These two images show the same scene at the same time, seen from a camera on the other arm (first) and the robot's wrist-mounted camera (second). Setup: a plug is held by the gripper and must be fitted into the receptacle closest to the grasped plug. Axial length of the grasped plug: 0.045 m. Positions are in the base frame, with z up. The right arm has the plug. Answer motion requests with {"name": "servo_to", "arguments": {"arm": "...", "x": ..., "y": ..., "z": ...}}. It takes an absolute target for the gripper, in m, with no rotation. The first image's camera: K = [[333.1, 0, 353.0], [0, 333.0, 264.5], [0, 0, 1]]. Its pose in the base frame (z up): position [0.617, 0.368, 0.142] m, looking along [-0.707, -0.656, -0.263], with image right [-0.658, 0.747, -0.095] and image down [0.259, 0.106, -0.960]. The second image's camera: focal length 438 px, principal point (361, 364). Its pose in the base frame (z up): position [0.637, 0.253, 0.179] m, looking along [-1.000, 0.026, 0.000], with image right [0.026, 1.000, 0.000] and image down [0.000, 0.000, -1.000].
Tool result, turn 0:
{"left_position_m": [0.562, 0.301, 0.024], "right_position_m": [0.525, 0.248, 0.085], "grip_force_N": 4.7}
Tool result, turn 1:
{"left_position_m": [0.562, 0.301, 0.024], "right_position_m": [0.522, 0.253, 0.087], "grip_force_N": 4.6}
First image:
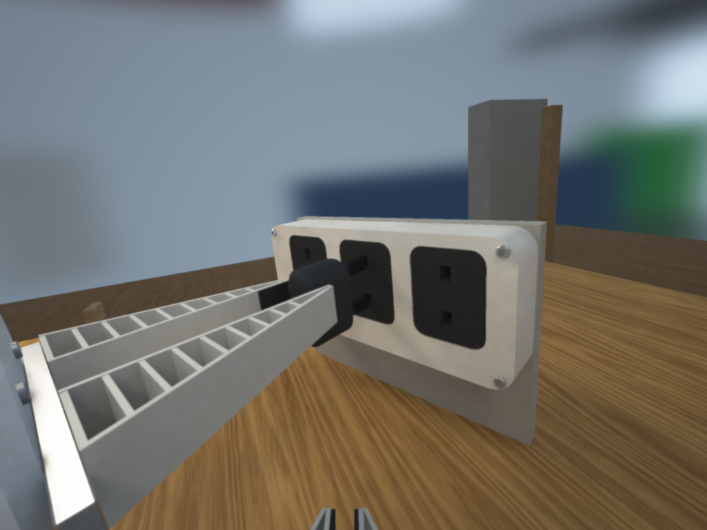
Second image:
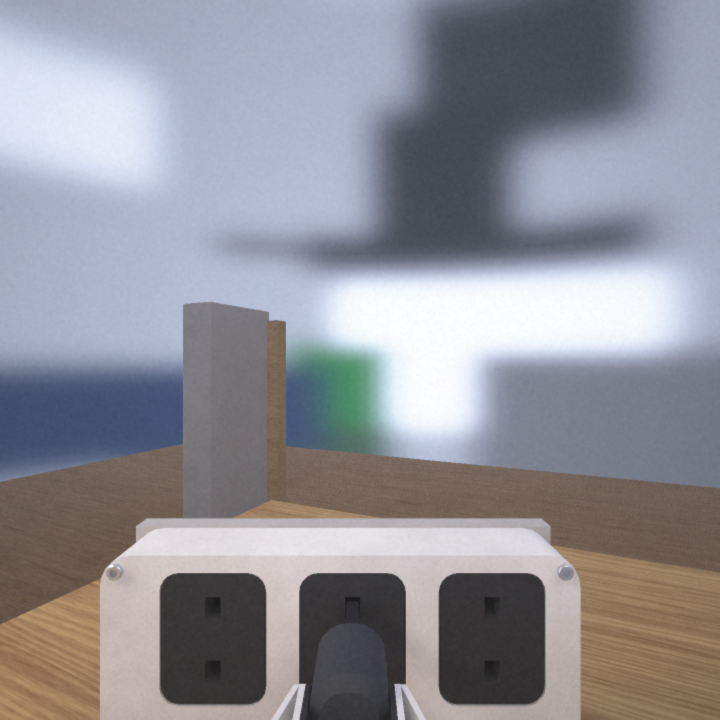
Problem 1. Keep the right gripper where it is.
{"name": "servo_to", "arguments": {"arm": "right", "x": 0.522, "y": 0.253, "z": 0.087}}
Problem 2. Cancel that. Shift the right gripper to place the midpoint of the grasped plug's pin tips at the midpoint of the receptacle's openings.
{"name": "servo_to", "arguments": {"arm": "right", "x": 0.521, "y": 0.253, "z": 0.087}}
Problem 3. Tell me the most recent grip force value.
4.6 N
